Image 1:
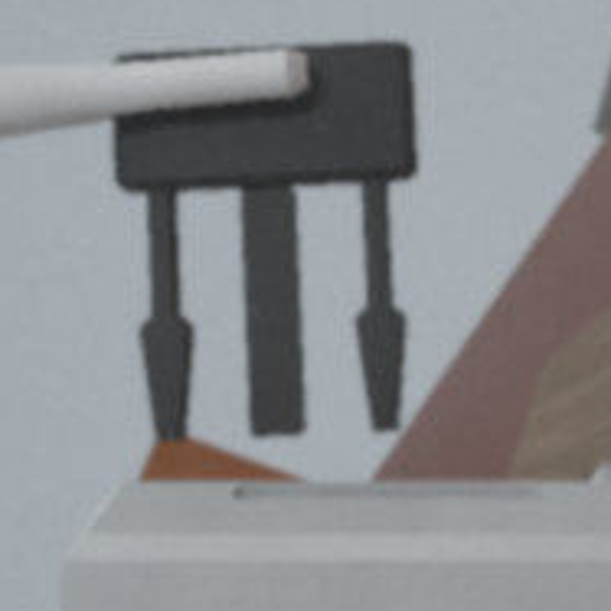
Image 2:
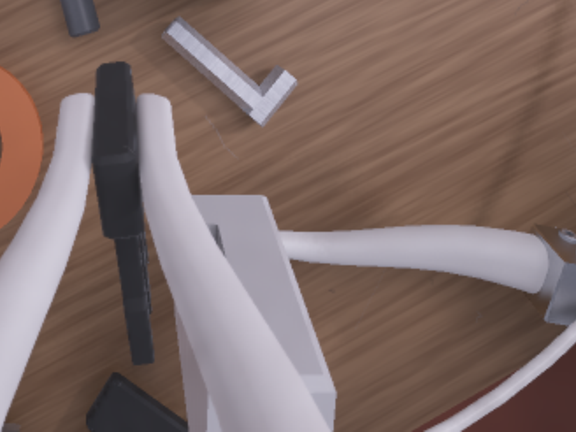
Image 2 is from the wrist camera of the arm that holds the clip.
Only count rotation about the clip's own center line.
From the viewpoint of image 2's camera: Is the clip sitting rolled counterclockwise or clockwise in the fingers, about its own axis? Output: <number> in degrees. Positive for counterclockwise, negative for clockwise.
0
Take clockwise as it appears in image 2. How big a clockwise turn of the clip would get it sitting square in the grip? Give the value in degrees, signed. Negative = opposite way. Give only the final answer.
0
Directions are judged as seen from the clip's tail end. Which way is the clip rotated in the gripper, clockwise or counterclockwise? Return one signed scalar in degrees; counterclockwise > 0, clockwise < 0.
0
